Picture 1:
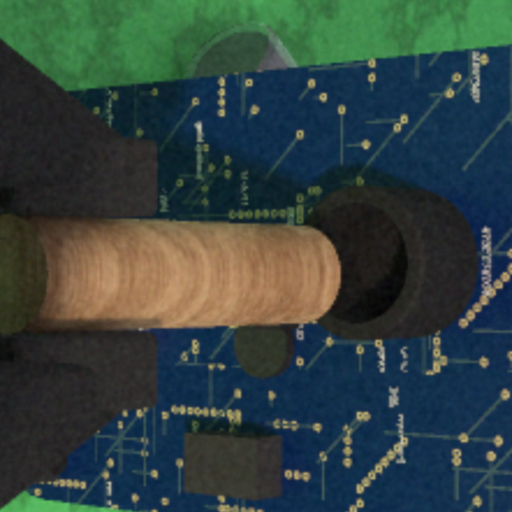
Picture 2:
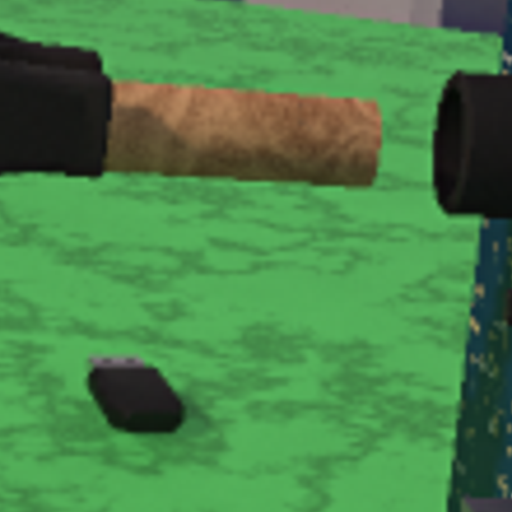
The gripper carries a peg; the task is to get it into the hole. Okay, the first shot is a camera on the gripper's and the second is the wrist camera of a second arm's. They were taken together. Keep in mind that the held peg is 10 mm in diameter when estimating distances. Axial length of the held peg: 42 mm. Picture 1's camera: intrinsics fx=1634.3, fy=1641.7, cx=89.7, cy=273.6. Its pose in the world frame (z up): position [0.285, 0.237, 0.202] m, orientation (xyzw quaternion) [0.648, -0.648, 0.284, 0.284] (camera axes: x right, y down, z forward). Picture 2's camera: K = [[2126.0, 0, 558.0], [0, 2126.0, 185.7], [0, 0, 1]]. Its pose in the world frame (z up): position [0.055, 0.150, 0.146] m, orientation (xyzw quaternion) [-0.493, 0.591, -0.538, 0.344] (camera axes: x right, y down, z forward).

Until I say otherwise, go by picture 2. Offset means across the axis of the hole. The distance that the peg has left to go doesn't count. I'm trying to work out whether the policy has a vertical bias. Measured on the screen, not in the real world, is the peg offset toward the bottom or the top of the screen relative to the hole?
Bottom

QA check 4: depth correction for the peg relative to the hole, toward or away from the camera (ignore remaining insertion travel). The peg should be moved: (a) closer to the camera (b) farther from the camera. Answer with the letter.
b

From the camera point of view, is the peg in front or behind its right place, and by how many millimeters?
In front, 1.1 mm
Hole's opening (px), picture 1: (355, 262)
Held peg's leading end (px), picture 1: (299, 274)
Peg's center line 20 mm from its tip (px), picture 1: (174, 274)
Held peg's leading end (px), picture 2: (371, 144)
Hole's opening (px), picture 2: (449, 142)
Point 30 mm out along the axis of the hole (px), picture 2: (184, 123)
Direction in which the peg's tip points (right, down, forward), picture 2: [0.95, 0.06, 0.30]
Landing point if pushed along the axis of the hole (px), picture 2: (451, 150)
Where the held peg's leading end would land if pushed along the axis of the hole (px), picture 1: (350, 274)

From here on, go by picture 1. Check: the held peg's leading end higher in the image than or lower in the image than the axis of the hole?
Lower

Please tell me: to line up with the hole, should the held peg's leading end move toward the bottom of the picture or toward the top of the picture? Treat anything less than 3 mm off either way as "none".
none
